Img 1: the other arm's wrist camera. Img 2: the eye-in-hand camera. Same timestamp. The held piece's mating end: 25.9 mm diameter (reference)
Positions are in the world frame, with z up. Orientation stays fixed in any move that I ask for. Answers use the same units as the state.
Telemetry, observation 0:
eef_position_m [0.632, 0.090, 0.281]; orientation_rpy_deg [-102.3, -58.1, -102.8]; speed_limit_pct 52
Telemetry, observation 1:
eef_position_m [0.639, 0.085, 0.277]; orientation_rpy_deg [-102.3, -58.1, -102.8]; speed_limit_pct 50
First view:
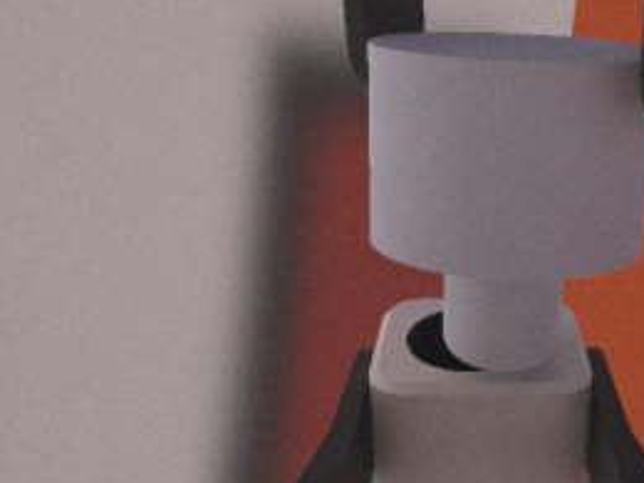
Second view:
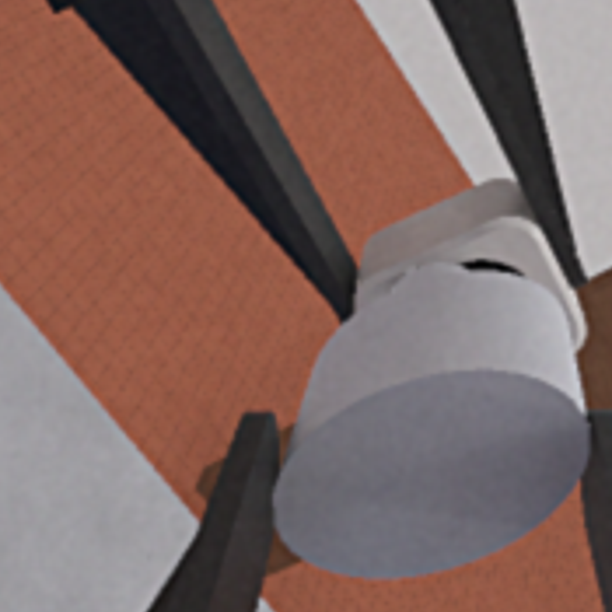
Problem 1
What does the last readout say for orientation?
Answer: [-102.3, -58.1, -102.8]

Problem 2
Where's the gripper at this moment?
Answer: [0.639, 0.085, 0.277]

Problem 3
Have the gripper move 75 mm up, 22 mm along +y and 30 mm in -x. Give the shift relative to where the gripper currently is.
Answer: [-0.030, 0.022, 0.075]
